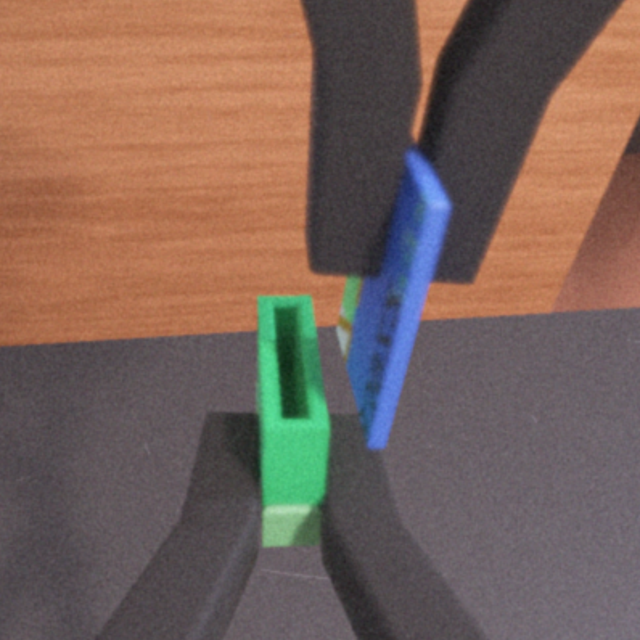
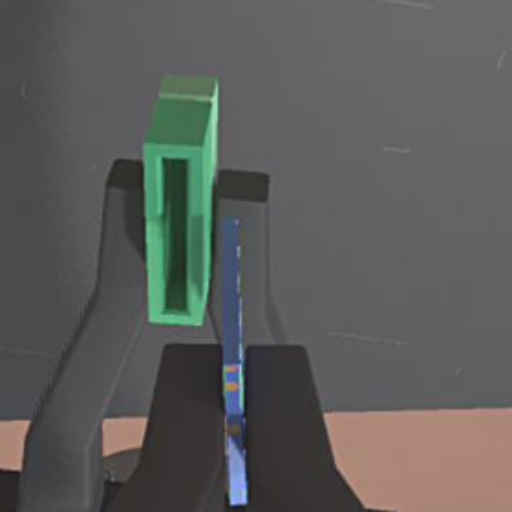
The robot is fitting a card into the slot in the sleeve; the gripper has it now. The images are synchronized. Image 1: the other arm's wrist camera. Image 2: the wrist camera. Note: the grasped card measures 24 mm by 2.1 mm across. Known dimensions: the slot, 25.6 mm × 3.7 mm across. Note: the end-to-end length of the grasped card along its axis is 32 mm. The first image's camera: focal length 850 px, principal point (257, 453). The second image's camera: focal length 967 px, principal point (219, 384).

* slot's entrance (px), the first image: (290, 355)
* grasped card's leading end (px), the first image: (358, 385)
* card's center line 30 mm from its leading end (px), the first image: (407, 167)
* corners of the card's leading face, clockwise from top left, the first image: (336, 331), (350, 331), (384, 448), (367, 448)
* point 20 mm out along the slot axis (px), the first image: (295, 222)
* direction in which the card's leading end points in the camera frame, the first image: [-0.09, 0.72, 0.69]
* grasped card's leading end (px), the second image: (232, 286)
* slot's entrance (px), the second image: (174, 240)
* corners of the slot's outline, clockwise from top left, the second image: (159, 159), (187, 160), (187, 313), (163, 311)
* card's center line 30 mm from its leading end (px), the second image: (235, 428)
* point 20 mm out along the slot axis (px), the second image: (155, 325)
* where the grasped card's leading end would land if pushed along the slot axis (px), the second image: (232, 285)
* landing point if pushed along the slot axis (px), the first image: (358, 387)
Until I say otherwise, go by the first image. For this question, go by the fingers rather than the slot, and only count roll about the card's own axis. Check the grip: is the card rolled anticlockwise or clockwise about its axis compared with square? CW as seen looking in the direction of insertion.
anticlockwise
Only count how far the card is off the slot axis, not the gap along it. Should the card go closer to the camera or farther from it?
Farther
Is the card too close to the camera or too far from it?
Too close
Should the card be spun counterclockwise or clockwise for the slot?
Clockwise
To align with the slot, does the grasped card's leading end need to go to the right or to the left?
left
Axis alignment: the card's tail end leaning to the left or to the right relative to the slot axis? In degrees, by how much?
right, 5°
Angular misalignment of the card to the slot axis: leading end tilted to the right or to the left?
left
